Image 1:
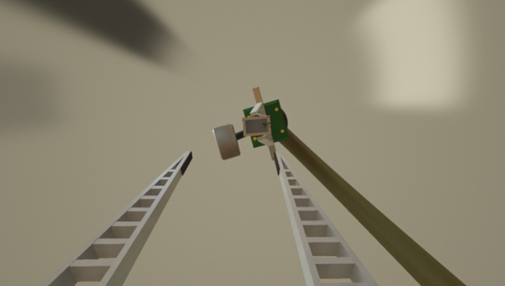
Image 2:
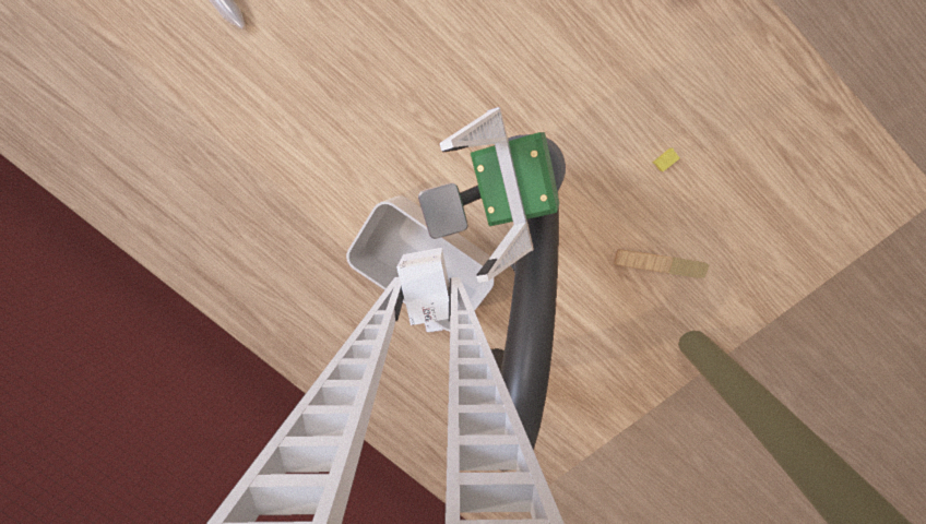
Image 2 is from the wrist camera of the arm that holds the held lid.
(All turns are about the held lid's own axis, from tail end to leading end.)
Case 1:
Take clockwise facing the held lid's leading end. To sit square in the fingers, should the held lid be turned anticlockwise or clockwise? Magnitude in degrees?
Anticlockwise, 10.7°

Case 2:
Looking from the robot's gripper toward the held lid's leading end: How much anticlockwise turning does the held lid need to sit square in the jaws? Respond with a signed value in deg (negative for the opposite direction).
-10.7

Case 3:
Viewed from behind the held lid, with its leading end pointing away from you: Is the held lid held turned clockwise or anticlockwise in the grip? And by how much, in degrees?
Anticlockwise, 10.7°
